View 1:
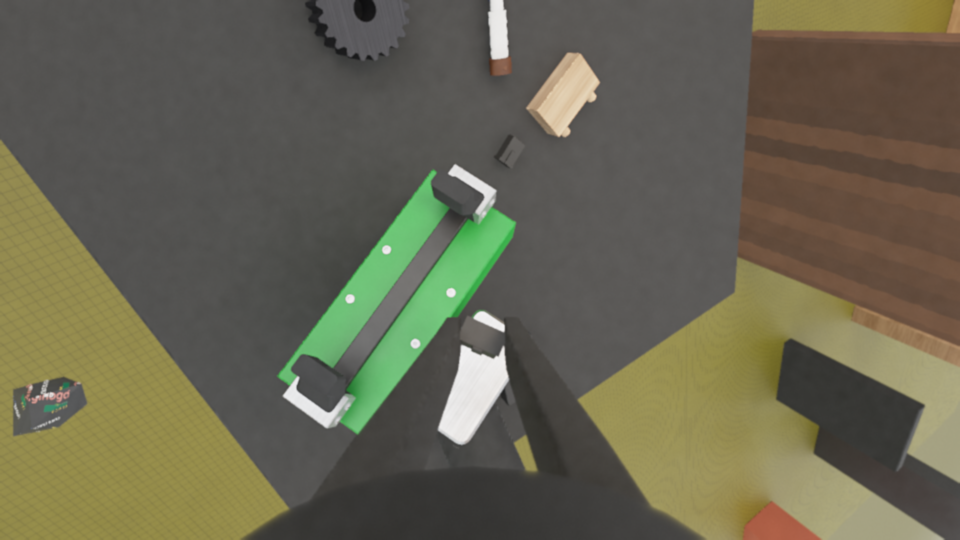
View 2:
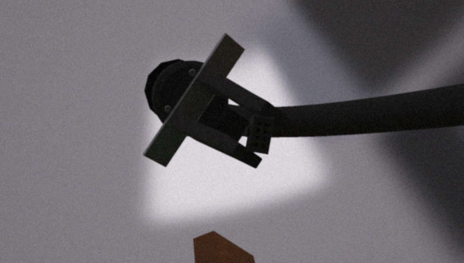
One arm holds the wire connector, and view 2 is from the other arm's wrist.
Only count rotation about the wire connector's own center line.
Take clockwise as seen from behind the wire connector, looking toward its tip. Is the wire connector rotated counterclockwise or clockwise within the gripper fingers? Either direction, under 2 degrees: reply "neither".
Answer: Clockwise
